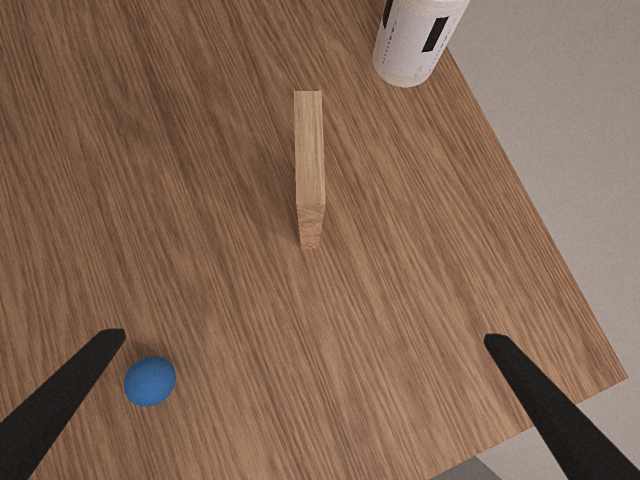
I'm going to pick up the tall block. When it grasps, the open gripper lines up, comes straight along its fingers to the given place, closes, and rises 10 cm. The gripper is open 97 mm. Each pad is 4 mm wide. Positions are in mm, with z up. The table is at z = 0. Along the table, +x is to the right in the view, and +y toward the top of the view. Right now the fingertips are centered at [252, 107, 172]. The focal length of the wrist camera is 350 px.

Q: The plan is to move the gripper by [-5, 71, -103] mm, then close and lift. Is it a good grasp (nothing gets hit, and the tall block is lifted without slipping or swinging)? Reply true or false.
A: true
